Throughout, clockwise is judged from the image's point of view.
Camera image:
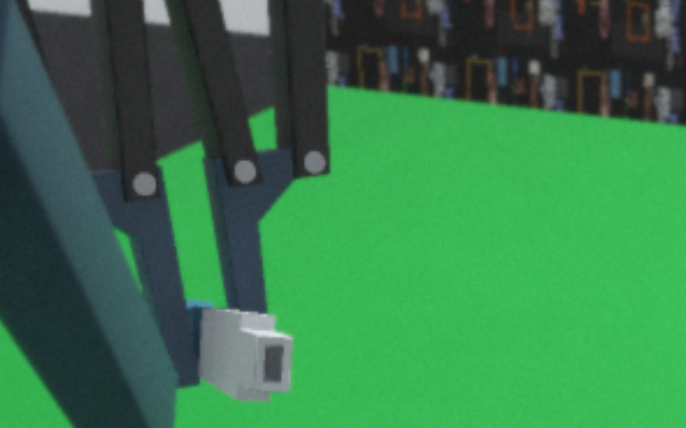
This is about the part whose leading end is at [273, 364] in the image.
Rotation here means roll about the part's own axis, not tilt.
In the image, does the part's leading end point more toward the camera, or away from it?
Toward

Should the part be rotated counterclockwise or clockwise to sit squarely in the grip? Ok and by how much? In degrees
Counterclockwise, 14 degrees
